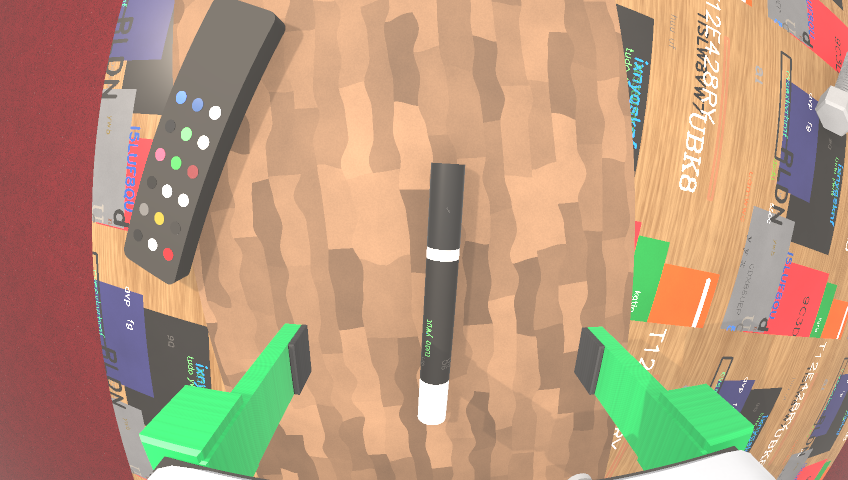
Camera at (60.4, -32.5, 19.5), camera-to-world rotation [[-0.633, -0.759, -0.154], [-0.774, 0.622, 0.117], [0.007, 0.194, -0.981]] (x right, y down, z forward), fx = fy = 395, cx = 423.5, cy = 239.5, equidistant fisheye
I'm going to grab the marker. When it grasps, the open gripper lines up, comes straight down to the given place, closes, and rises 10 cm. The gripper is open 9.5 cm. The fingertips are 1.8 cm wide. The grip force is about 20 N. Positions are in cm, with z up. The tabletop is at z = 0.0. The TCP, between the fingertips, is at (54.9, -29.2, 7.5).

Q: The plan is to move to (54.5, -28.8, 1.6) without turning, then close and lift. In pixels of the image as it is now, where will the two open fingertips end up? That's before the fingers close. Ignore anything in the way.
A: (341, 305) and (533, 307)

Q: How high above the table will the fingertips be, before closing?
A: 1.6 cm

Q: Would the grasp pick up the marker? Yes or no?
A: No

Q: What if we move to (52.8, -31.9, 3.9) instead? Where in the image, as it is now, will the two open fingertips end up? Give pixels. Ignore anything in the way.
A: (410, 311) and (617, 309)

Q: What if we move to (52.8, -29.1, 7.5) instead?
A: (348, 391) and (600, 386)

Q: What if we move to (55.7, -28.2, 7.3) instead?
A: (279, 344) and (544, 350)
